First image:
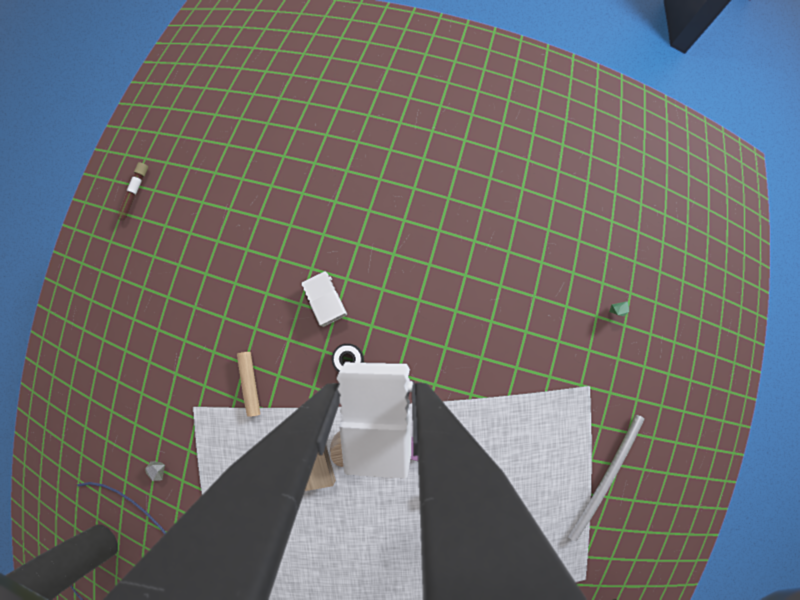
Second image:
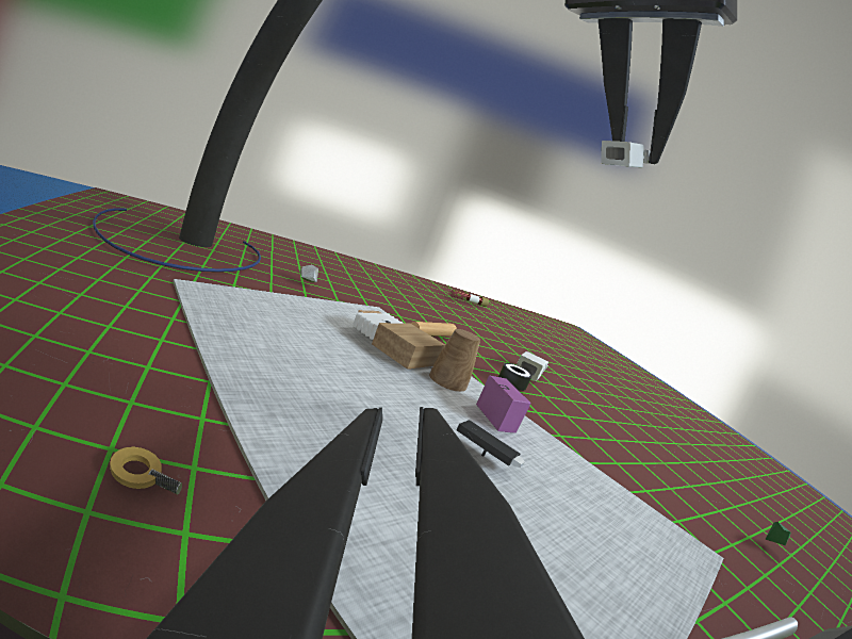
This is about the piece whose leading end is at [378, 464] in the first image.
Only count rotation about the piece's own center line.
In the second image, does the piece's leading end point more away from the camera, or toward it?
Toward
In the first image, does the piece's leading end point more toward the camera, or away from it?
Away
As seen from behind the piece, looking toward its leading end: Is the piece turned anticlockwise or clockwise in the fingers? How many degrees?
Clockwise, 5°
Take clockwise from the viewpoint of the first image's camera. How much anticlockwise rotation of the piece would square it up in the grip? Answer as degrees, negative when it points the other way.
5
